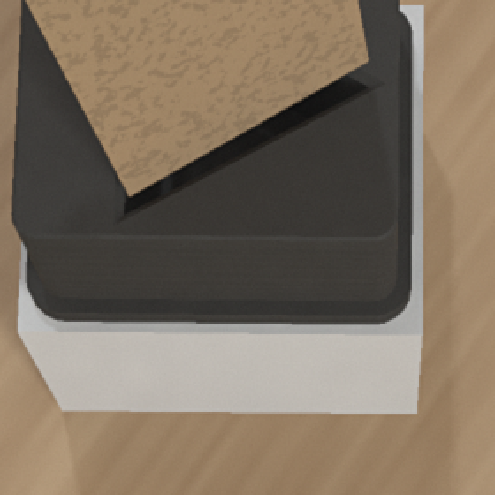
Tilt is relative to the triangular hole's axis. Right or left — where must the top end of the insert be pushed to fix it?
It must be pushed to the right.
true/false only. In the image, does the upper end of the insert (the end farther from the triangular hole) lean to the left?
true
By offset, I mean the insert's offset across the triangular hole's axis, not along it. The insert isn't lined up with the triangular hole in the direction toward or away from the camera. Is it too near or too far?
Too far
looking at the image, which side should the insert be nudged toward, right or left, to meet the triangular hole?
left
